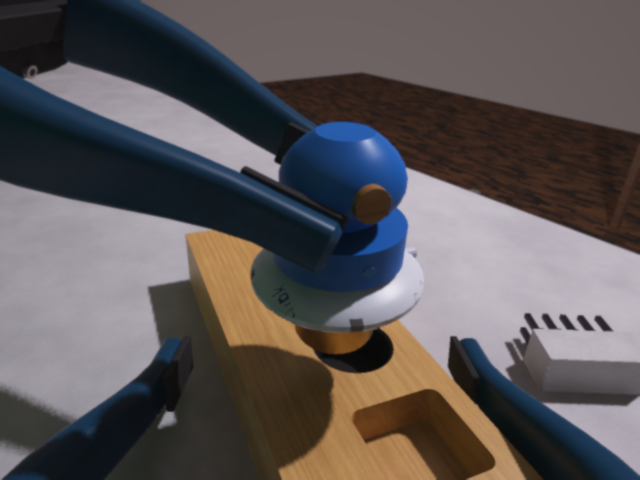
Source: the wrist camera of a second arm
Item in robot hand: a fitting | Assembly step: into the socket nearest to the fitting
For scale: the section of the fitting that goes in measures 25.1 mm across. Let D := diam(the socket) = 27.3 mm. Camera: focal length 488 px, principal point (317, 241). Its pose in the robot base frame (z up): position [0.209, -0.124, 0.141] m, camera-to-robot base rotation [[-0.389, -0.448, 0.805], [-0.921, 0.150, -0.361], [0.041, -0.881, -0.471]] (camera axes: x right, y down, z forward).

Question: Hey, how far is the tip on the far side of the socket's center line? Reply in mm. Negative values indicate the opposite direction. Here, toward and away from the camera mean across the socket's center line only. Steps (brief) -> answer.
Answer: Tip at (333, 327), socket at (352, 344)
Gap along the axis ≈ 16.6 mm
Pushed straight in, it lands at (330, 366)
Its miss has a component of 24.5 px toward the camera
Scale that way ≈ 1.94 px/mm
Offset = 24.5 / 1.94 = 12.6 mm
Final answer: -12.6

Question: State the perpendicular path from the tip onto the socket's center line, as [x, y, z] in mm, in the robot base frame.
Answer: [7.8, -12.2, 0.0]

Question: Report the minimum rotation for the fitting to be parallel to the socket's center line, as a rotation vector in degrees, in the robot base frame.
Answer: [2, 2, 0]

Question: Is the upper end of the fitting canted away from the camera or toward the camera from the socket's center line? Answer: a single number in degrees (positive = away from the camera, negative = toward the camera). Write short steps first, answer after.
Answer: If it were straight, the fitting would be seen about 52° from end-on
It's seen about 49° from end-on
Its upper end leans 52 - 49 = 3° toward the camera, so its tip points away from the camera
Final answer: -3

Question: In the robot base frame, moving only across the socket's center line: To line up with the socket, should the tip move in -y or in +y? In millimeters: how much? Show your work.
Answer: Move right ≈ 6.9 mm, along [-0.48, -0.88, 0.00]
Move away from the camera ≈ 12.7 mm, along [0.88, -0.48, 0.00]
y: 6.9 × -0.88 + 12.7 × -0.48 = -12.2 mm
Final answer: -y, 12.2 mm

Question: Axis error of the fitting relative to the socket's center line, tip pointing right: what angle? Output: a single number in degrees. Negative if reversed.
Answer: 0
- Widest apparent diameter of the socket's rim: 76 px
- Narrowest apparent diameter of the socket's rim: 49 px
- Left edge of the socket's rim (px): (315, 340)
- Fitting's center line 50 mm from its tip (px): (342, 184)
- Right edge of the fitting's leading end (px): (370, 330)
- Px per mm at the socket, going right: 2.8
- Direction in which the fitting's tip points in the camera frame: [-0.03, 0.86, 0.51]
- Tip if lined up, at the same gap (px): (356, 306)
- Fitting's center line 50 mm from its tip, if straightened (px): (343, 180)
